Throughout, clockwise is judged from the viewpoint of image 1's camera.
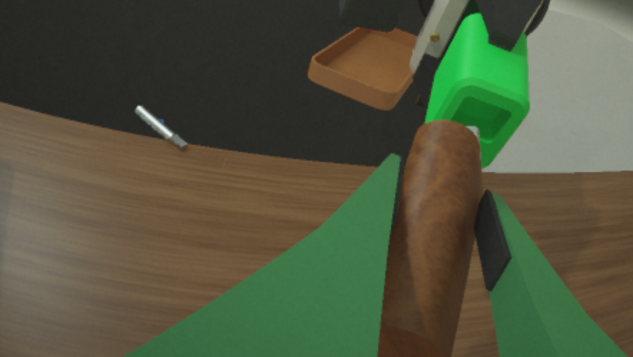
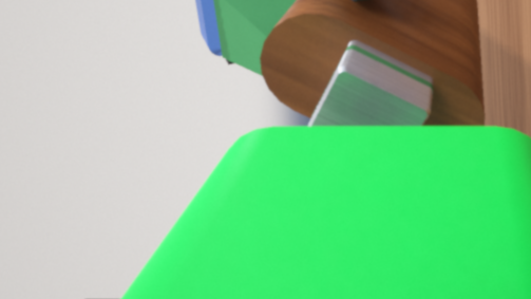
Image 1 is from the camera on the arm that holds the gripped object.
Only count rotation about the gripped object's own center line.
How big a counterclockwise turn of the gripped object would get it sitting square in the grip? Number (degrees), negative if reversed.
-28
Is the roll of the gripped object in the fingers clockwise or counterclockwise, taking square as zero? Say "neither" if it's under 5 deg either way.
counterclockwise
